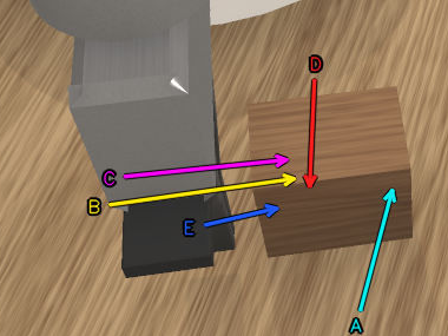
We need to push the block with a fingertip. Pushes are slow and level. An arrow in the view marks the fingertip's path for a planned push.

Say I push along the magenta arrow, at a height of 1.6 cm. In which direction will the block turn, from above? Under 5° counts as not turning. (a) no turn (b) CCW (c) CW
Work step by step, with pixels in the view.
The push goes from (125, 176) to (286, 159).
In the view, it goes mostly right.
The center of mass is at (331, 172). Projected to the push's height, it's at (332, 179).
The push's line passes above the center of mass.
Pushing right, above the center of mass, turns it clockwise.
Answer: c
